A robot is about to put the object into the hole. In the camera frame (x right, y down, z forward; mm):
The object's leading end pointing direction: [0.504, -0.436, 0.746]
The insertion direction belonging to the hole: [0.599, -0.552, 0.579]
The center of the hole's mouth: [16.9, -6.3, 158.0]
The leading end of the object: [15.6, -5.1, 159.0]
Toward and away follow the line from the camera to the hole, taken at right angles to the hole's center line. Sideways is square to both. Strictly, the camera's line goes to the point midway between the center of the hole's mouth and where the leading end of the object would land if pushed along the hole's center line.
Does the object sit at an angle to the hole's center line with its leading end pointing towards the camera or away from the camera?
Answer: Away
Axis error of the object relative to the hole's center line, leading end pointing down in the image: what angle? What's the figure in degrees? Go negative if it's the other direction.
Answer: +1
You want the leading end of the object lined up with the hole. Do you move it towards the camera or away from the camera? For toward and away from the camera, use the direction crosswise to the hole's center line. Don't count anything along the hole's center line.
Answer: Towards
